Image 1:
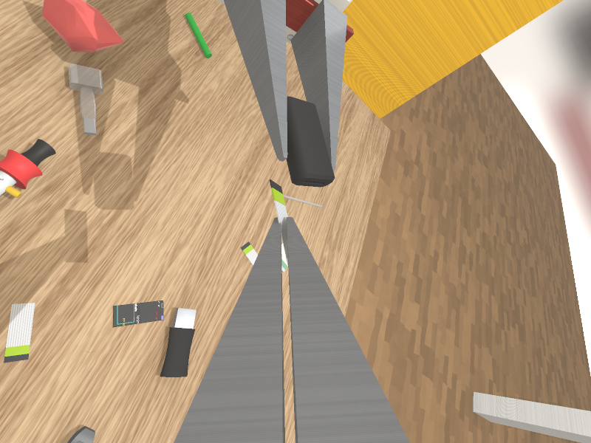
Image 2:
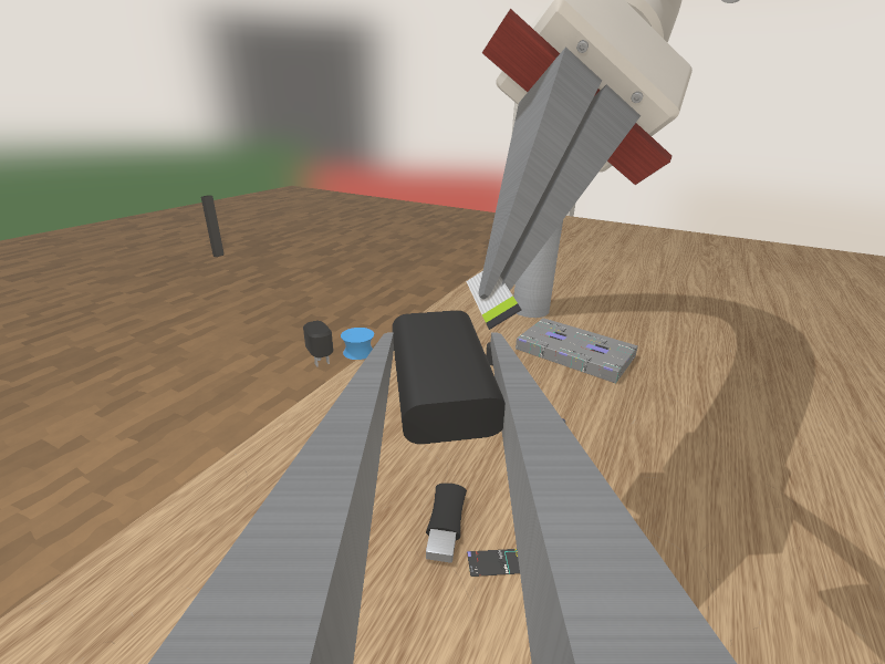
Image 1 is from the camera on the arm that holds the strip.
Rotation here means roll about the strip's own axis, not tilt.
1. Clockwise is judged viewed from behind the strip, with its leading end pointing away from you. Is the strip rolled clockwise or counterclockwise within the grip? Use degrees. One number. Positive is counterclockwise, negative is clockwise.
22

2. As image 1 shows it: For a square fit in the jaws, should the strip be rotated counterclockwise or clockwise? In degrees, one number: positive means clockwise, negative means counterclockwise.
22

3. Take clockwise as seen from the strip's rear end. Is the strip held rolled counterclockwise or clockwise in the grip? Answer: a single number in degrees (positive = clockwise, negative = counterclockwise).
-22

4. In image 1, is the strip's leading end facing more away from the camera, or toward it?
away

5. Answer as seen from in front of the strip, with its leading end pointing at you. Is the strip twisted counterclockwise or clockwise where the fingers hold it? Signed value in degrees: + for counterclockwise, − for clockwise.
-22
